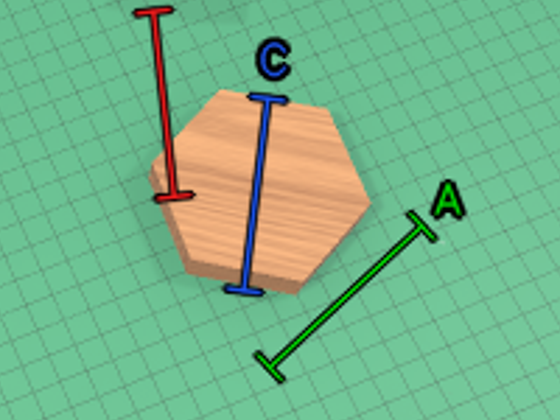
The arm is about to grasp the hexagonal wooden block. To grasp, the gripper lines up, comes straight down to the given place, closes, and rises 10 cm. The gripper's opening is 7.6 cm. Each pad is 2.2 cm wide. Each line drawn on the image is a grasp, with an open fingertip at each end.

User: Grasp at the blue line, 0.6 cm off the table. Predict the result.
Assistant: It's held firmly, and lifts cleanly.
